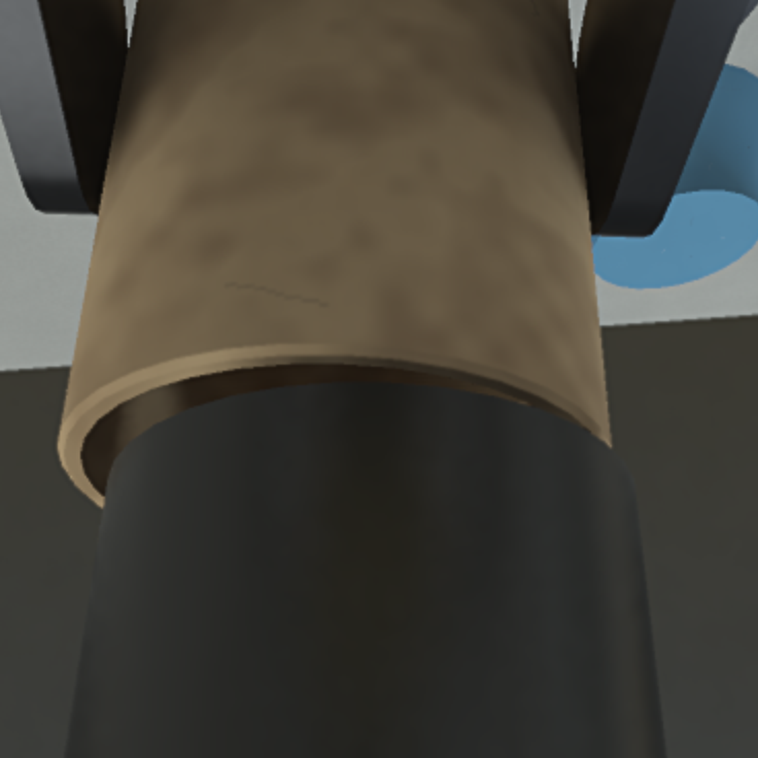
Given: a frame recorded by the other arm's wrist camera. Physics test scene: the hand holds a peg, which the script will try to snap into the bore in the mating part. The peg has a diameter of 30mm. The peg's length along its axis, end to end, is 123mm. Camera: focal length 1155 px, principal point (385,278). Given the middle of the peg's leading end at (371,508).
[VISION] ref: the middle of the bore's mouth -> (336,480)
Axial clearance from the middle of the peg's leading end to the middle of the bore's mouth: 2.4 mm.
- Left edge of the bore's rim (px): (85,474)
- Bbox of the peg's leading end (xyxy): [108, 382, 633, 594]
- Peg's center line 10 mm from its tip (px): (368,686)
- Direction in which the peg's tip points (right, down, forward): [0.01, -0.83, 0.56]
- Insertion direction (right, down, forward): [0.01, -0.85, 0.53]
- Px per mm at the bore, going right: 16.7
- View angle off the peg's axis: 67.2 degrees
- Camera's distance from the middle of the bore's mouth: 7.0 cm
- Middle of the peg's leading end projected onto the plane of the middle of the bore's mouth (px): (372,469)
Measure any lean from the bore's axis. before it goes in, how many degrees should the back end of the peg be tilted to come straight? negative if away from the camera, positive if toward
-2.1°
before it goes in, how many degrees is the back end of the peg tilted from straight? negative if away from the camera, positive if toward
+2.1°
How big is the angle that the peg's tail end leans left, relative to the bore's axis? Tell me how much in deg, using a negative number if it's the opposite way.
-0.1
